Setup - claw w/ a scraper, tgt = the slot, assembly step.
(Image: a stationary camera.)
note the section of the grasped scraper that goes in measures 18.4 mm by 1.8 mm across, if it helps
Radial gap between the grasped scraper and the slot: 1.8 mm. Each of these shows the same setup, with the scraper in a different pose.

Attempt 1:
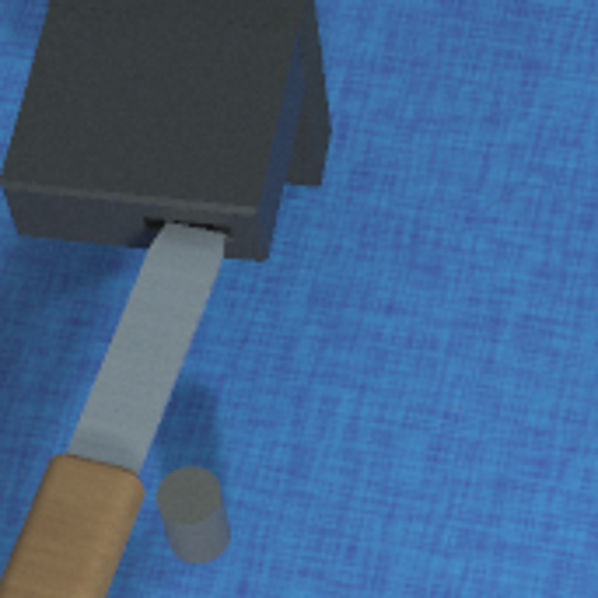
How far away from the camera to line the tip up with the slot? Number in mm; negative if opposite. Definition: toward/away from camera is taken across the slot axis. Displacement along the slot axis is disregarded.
3.2

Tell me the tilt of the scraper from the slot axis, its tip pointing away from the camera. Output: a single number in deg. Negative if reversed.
-3

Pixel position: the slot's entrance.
(186,228)

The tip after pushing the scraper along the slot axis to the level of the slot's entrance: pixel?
(197,224)

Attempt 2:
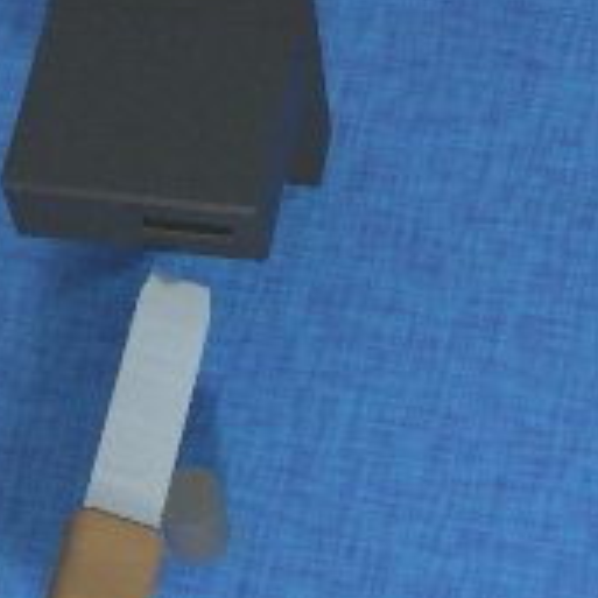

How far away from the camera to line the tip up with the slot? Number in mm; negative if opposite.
-5.6

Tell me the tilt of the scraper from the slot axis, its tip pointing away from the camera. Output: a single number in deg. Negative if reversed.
1

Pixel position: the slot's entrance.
(186,228)

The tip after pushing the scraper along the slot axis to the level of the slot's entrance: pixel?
(190,241)
